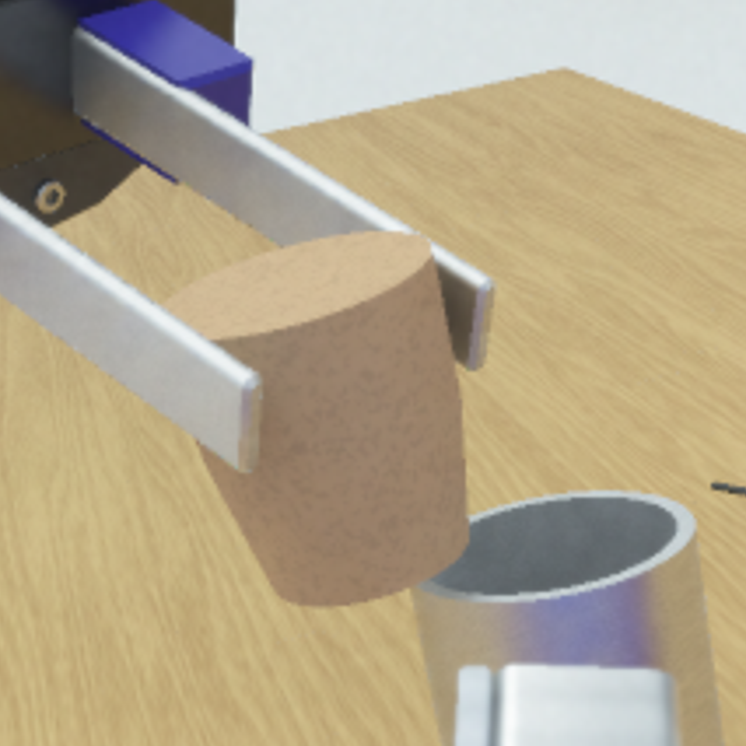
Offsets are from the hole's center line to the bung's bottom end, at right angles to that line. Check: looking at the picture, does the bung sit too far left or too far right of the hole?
Too far left
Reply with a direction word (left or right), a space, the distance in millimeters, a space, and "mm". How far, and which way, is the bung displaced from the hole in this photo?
left 22.8 mm
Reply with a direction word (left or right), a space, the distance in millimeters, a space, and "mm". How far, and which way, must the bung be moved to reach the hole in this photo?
right 22.8 mm
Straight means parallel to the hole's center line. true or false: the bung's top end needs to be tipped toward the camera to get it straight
false
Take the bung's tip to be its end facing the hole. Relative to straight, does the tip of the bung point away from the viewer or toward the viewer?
away
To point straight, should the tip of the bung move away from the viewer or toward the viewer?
toward
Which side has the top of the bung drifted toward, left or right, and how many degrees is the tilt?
Left, 3.9°
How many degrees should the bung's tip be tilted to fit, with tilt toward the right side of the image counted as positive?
-3.9°
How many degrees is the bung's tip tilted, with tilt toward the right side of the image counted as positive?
3.9°
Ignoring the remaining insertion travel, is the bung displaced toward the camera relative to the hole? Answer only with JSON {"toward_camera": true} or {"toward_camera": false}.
{"toward_camera": true}
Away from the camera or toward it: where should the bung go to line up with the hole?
Away from it
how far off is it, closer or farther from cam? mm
closer, 3.0 mm
